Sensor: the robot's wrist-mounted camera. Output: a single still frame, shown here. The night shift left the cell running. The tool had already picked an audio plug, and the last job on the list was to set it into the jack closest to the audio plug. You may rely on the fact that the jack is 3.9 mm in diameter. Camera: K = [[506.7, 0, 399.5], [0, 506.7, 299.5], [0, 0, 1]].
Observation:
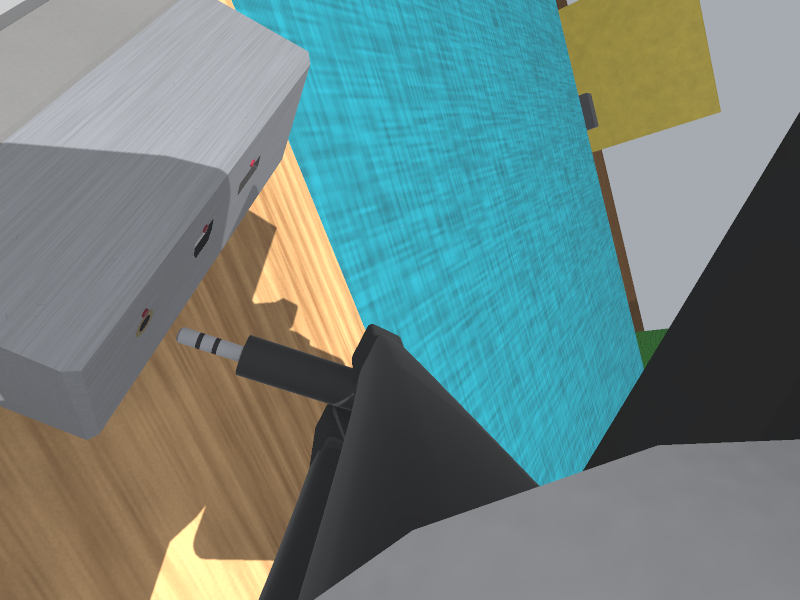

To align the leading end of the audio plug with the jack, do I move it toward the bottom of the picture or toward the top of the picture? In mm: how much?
down, 0.8 mm
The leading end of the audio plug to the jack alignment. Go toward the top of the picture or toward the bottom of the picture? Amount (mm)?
down, 0.8 mm
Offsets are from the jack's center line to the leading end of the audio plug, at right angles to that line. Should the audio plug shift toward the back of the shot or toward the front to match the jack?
Toward the front
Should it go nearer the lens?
Yes
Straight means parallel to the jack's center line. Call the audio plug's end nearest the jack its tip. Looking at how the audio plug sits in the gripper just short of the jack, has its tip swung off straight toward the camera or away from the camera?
Its tip has swung 2.8° away from the camera.
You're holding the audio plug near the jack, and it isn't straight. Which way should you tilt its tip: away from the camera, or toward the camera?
toward
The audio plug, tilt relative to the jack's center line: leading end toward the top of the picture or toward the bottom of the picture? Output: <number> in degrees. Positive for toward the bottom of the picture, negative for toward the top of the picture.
+6.3
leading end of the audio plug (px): (178, 334)
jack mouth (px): (144, 323)
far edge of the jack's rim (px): (146, 324)
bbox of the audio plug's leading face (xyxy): [176, 328, 181, 339]
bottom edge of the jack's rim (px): (139, 331)
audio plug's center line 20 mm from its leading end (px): (270, 363)
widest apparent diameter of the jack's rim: 20 px
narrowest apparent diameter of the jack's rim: 5 px
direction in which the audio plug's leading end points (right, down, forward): [-0.93, -0.33, -0.15]
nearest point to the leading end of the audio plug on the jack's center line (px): (175, 336)
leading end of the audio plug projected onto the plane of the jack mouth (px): (148, 320)
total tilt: 6.9°
